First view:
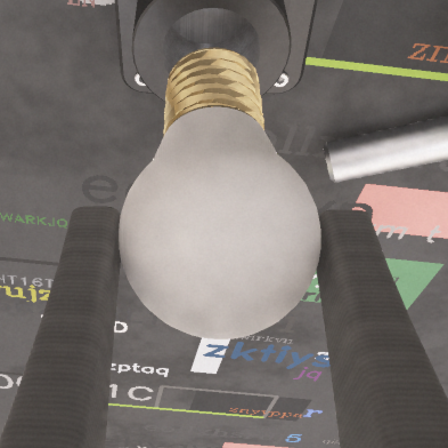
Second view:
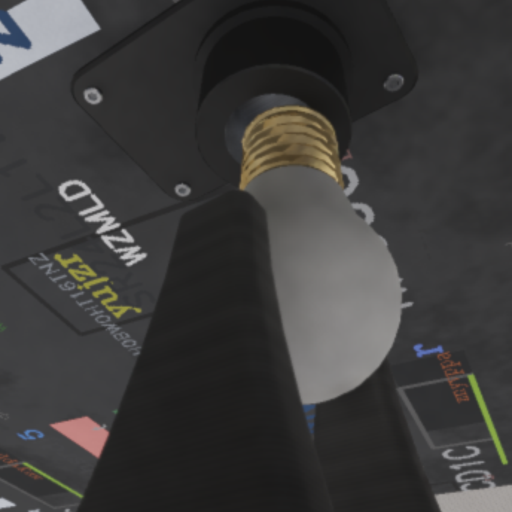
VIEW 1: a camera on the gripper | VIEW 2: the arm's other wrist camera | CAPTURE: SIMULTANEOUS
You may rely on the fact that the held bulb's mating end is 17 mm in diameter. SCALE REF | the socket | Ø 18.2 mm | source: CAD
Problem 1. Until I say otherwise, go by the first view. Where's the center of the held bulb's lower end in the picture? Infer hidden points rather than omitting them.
(212, 84)
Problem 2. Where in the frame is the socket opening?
(210, 52)
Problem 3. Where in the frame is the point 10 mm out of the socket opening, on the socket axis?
(212, 85)
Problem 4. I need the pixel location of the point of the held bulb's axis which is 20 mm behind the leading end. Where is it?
(215, 160)
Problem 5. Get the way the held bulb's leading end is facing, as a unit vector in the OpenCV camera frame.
[0.04, -0.72, 0.69]
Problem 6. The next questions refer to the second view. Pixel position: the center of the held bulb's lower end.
(289, 142)
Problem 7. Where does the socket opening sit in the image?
(272, 136)
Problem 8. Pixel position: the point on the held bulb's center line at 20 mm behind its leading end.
(292, 221)
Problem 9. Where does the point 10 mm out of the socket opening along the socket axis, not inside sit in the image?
(273, 170)
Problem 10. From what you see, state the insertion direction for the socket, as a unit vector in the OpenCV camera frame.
[0.04, -0.72, 0.69]
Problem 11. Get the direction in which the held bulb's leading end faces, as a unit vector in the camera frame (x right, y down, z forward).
[0.04, -0.72, 0.69]
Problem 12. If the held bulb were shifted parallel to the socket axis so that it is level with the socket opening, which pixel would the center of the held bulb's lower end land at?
(288, 126)
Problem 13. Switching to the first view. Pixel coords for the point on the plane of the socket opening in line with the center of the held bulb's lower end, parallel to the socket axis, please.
(211, 68)
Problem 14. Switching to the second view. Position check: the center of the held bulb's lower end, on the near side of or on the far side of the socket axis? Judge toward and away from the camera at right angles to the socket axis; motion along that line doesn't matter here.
near side
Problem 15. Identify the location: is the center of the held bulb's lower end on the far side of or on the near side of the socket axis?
near side
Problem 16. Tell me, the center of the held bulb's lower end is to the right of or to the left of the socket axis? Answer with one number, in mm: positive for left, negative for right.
-3
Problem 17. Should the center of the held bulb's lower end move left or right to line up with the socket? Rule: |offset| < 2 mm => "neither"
left
